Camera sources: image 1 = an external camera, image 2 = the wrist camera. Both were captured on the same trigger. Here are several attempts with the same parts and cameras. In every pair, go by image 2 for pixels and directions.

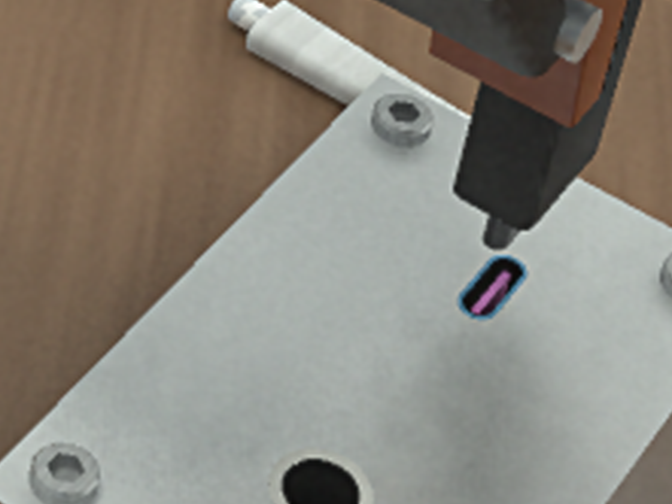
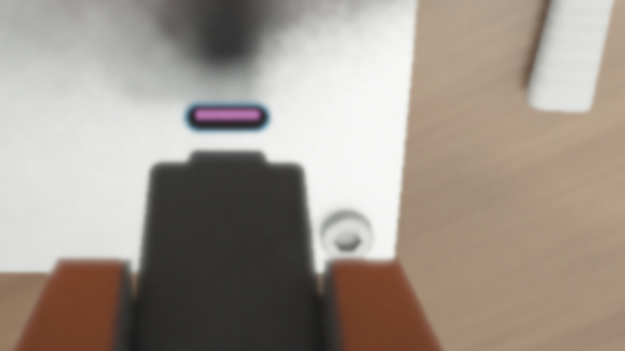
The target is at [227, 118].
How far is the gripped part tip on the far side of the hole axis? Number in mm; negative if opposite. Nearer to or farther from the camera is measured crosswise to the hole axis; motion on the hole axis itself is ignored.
0
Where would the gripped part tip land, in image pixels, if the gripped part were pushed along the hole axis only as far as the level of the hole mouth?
[227, 118]
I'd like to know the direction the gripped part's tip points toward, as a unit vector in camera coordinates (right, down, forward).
[0.00, -0.55, 0.84]

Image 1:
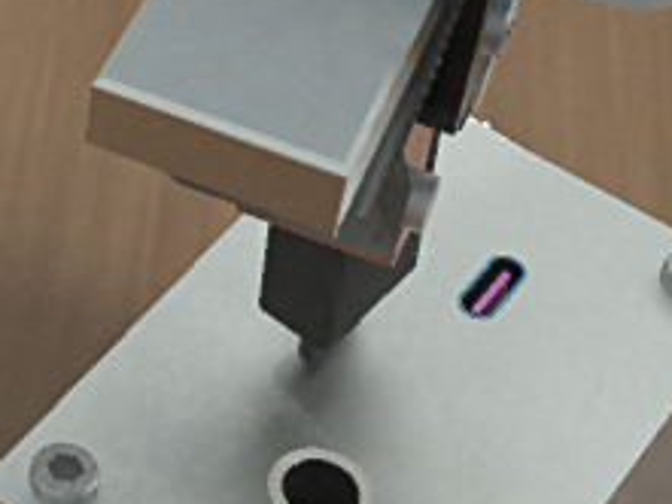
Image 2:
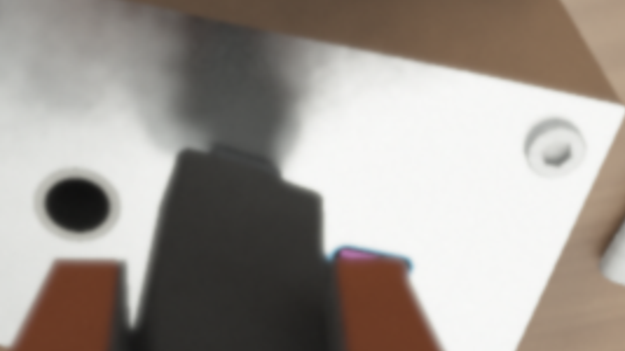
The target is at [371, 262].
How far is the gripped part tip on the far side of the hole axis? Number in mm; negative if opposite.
-14
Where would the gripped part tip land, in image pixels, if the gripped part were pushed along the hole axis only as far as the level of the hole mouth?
[244, 164]
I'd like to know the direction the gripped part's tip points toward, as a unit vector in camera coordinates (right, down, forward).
[0.06, -0.52, 0.86]

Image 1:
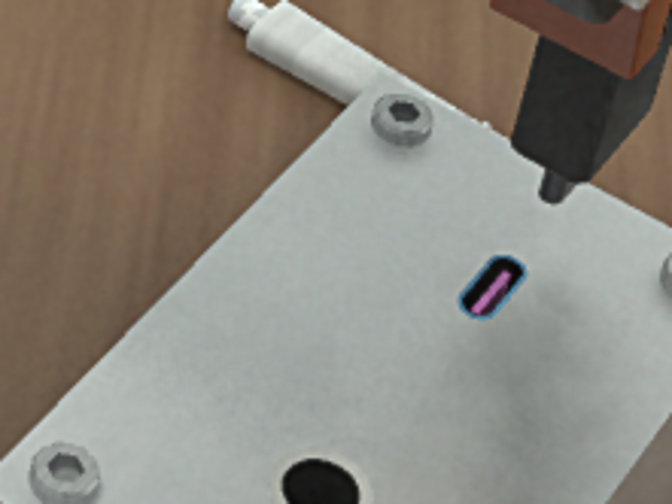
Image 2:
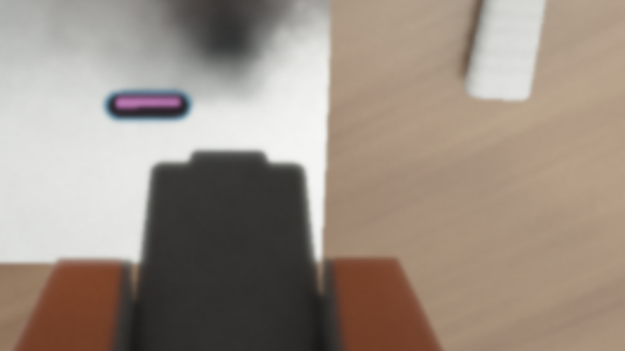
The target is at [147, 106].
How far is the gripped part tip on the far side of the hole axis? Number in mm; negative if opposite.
1
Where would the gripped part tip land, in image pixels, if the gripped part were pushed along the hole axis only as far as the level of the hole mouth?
[228, 116]
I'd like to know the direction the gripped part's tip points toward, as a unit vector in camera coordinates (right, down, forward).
[0.00, -0.55, 0.84]
